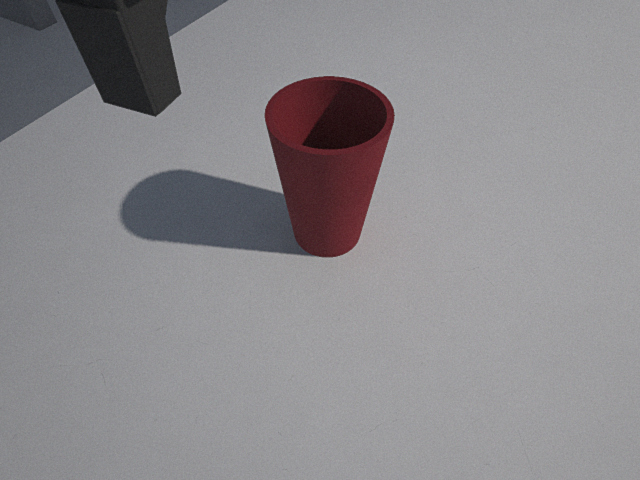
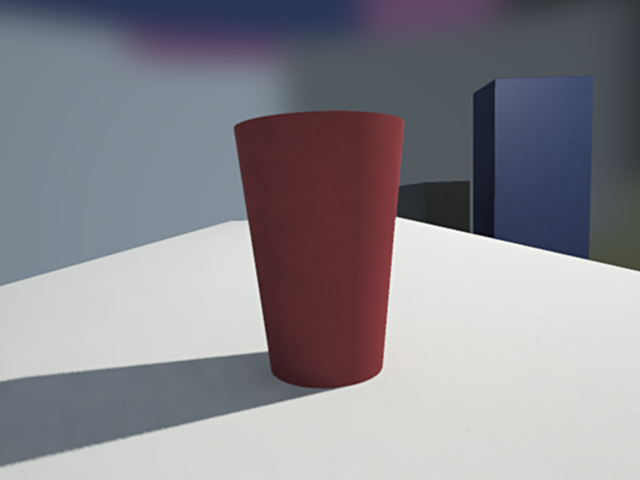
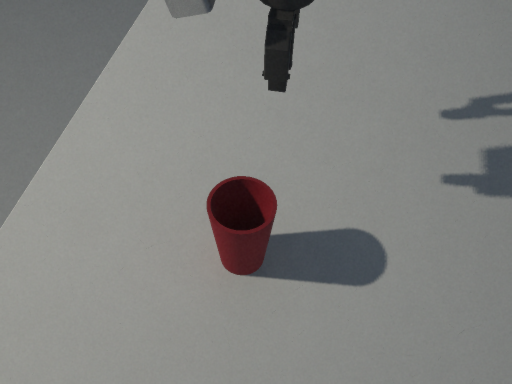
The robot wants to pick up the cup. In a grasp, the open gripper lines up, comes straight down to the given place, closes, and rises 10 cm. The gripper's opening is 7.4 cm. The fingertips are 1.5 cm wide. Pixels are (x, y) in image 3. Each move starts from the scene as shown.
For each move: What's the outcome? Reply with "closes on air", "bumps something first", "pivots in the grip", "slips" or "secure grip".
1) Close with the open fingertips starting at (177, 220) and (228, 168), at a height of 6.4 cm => closes on air
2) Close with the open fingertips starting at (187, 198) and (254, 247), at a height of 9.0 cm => closes on air
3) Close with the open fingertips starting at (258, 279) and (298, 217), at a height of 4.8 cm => slips
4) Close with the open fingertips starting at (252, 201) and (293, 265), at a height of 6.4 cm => bumps something first
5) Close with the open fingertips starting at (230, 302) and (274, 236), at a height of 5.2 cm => bumps something first
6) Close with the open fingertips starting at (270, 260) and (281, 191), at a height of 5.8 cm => slips
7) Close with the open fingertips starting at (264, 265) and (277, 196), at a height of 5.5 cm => slips
